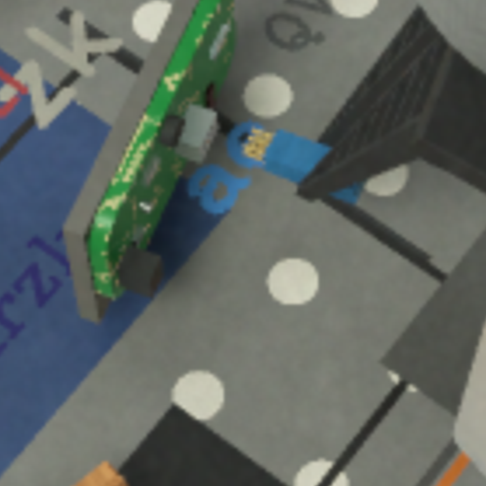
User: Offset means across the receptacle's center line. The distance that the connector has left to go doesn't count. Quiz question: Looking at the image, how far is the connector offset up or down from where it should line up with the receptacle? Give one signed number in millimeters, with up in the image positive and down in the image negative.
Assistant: +2.3 mm
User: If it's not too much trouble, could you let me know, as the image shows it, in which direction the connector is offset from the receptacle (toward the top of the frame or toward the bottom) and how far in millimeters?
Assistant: Toward the top of the frame, 2.3 mm
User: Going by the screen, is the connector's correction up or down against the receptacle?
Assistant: The correction is down on the screen.
